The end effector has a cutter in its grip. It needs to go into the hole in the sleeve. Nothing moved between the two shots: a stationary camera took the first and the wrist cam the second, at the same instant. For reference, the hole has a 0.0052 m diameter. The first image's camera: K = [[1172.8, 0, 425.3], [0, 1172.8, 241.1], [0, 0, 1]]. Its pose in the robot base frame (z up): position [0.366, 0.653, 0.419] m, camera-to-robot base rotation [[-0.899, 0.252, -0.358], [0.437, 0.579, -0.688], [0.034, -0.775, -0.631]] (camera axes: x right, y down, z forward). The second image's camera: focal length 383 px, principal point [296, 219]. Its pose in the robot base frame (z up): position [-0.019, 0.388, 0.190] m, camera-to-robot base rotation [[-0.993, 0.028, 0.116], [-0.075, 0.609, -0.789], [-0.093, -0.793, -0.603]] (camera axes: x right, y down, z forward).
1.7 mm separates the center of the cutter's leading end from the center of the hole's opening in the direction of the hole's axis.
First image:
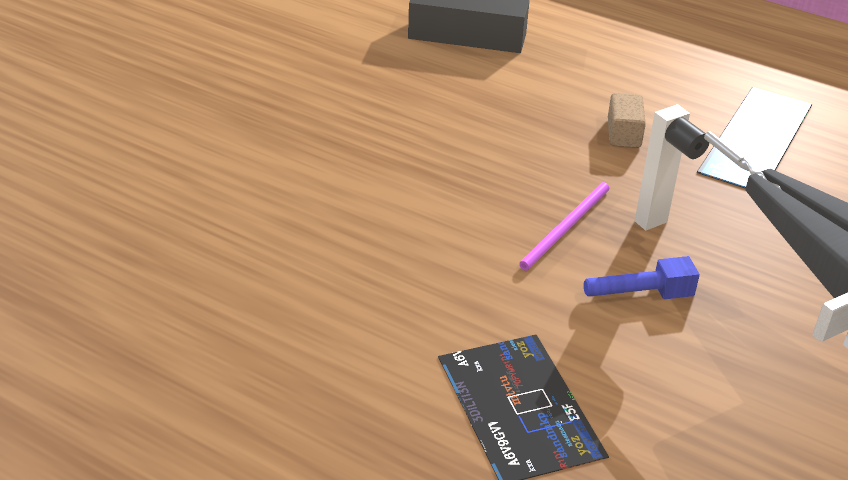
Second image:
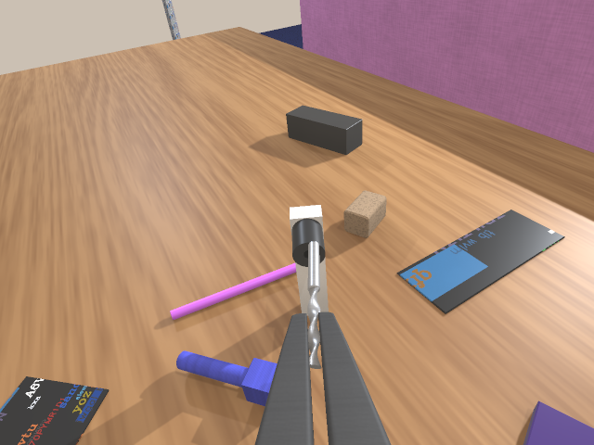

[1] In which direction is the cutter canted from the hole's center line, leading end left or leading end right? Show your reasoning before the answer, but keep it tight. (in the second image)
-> Leading end at [313, 244]
50 mm back along its center line: [314, 338]
If it were straight, that would be at [321, 337]
The difference has a component of 7.7 px left
At about 2.84 px/mm, that's 7.7 / 2.84 = 2.7 mm
Its back end leans asin(2.7 / 50) = 3° that way, so its leading end points right
Answer: Right
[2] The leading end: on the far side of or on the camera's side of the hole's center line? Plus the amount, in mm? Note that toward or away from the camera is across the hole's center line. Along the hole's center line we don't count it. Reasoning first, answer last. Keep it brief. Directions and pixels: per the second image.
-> The second image: leading end at [313, 244], hole at [308, 255]
The first image: leading end at [707, 134], hole at [698, 146]
Let g be the gap along the axis, d the offset away from the second image's camera, and s the offset to the right in the second image
s ≈ 2.6 mm
In the second image it looks -4.5 mm out along the axis: 0.68 g + 0.74 d - 0.01 s = -4.5
In the first image it looks -7.6 mm across the axis (down is positive): 0.76 d - 0.65 s = -7.6
Solving: g = 1.9 mm, d = -7.8 mm
Answer: 7.8 mm to the camera's side
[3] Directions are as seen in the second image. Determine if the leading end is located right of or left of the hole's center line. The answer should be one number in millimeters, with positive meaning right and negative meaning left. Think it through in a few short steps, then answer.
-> Leading end at [313, 244], hole at [308, 255]
Gap along the axis ≈ 1.7 mm
Pushed straight in, it lands at [313, 242]
Its miss has a component of 5.7 px right
Scale that way ≈ 2.15 px/mm
Offset = 5.7 / 2.15 = 2.7 mm
Answer: 2.7
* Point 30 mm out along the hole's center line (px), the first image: [737, 175]
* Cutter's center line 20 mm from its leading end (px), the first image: [731, 154]
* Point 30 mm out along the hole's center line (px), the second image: [312, 304]
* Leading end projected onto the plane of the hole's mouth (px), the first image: [705, 133]
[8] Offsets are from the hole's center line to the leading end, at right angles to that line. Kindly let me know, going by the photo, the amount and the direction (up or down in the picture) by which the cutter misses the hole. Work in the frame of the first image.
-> Up, 7.6 mm
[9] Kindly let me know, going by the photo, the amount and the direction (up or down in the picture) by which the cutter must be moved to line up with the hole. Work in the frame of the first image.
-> Down, 7.6 mm
